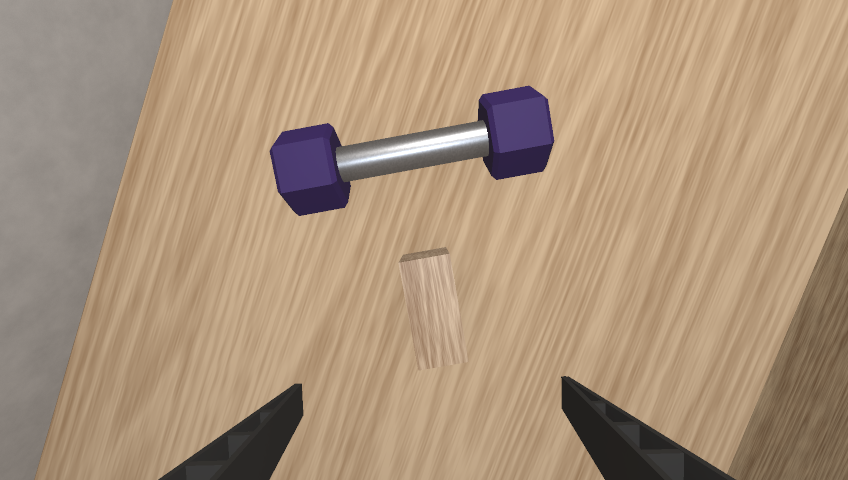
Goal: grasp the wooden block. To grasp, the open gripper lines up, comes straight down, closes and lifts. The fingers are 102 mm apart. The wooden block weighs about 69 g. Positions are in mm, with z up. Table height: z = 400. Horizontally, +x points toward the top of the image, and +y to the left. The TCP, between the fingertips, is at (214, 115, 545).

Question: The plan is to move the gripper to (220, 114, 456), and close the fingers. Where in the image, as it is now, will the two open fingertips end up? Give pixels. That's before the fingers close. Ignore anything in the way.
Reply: (349, 321) and (513, 316)

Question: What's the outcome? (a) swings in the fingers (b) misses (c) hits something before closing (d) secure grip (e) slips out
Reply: b
